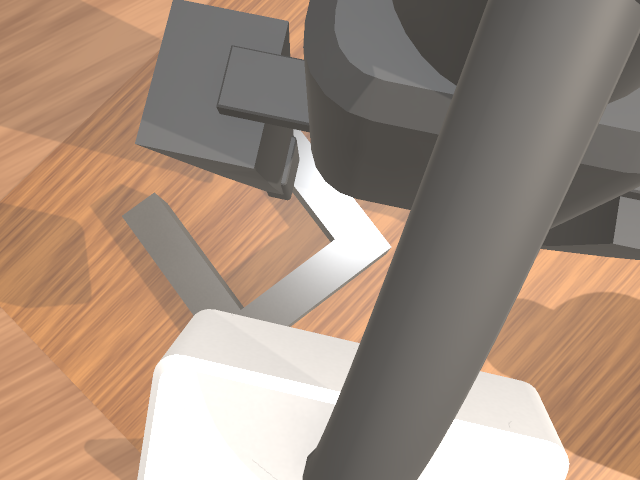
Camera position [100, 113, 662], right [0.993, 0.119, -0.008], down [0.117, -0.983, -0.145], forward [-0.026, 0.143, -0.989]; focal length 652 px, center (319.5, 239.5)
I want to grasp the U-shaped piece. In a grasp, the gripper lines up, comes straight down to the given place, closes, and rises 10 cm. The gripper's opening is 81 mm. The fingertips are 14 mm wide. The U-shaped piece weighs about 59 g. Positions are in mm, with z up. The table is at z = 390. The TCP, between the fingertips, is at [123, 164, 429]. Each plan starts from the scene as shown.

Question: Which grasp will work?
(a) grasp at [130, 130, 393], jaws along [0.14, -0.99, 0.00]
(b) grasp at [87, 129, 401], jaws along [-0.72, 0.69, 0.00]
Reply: (b)
